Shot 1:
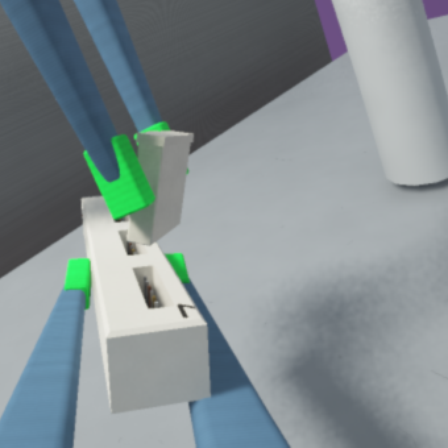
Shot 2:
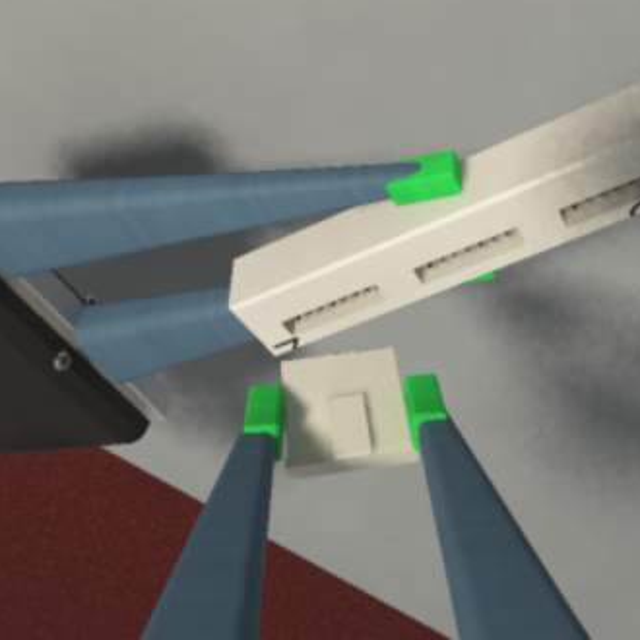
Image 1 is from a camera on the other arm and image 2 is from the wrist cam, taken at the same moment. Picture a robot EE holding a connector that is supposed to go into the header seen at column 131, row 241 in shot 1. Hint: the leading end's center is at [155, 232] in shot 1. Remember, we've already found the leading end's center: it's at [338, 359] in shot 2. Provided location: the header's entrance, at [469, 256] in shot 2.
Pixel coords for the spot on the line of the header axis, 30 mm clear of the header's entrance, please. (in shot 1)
[125, 139]
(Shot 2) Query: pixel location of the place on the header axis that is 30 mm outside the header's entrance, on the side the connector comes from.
[495, 372]
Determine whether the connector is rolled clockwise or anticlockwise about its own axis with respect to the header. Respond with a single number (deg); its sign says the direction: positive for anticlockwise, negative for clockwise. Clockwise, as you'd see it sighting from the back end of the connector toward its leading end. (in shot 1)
-28
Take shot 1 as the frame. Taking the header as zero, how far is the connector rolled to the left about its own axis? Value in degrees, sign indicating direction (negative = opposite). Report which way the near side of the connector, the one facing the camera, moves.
28
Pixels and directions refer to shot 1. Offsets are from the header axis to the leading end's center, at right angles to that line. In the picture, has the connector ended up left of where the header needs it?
No
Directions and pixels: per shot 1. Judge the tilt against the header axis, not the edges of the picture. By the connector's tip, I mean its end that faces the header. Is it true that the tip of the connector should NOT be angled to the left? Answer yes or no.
yes
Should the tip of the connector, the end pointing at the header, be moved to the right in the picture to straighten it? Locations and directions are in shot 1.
Yes
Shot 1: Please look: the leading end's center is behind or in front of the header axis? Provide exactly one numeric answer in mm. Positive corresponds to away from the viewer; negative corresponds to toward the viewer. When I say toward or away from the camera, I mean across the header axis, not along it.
-33
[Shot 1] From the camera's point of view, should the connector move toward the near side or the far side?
Toward the far side.
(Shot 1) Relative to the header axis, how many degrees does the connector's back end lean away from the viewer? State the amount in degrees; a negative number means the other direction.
2
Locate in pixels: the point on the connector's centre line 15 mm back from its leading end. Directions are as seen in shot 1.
[163, 166]
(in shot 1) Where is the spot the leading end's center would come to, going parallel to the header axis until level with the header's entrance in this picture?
[158, 284]
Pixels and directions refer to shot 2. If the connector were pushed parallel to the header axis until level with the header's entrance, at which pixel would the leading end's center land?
[336, 315]
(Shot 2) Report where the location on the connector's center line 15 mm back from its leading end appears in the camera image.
[347, 427]
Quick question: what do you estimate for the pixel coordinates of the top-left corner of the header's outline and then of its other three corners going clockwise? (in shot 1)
[117, 230], [135, 228], [148, 253], [127, 256]
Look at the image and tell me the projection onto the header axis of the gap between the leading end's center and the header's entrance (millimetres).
12
